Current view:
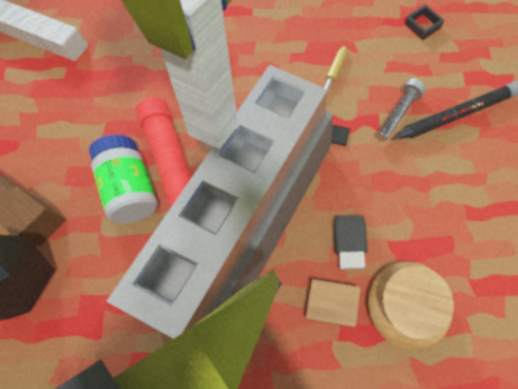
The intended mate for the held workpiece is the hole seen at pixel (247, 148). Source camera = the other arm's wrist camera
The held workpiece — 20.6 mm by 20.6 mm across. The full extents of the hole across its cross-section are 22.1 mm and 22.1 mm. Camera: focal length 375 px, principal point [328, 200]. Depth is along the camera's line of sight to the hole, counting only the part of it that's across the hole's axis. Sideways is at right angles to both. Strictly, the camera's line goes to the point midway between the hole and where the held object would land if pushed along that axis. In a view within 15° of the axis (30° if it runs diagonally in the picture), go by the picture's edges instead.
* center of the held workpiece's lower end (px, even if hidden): [214, 131]
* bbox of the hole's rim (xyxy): [221, 127, 272, 170]
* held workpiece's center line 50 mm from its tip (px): [199, 66]
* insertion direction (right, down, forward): [-0.03, 0.36, 0.93]
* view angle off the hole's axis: 30 degrees
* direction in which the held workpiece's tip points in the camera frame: [-0.12, 0.47, 0.88]
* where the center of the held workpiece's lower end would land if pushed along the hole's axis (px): [215, 134]
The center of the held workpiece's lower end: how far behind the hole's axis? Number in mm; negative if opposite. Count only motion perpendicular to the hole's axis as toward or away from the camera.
16.8
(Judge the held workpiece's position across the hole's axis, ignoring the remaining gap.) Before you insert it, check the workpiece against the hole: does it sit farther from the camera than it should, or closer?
Farther
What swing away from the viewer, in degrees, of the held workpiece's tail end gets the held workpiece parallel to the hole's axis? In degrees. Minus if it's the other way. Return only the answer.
-4
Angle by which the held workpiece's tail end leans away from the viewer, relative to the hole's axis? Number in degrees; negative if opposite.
4
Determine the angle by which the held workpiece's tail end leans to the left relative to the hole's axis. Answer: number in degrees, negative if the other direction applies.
-8
